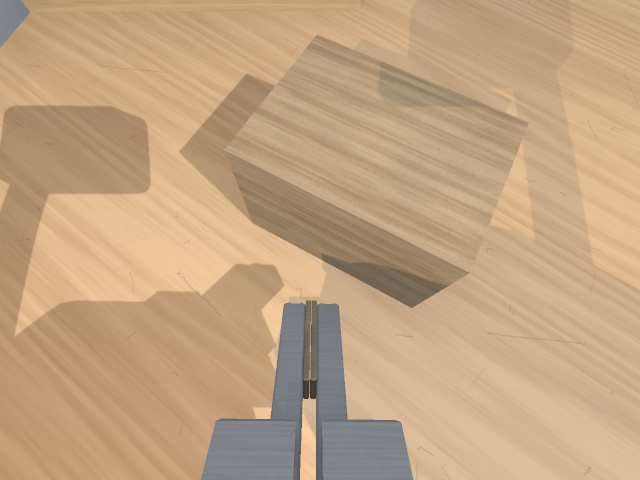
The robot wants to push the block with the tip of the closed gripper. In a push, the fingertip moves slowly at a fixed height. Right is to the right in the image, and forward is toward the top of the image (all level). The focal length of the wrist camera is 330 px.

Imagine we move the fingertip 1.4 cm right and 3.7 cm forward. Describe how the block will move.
It slides along with almost no turn.

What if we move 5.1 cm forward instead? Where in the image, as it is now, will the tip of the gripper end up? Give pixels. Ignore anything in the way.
(312, 181)

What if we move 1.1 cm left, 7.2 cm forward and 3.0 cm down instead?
(290, 176)

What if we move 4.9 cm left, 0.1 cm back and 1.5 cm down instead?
(183, 317)

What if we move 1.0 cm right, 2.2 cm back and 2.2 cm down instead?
(335, 378)

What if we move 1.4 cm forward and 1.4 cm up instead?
(311, 258)
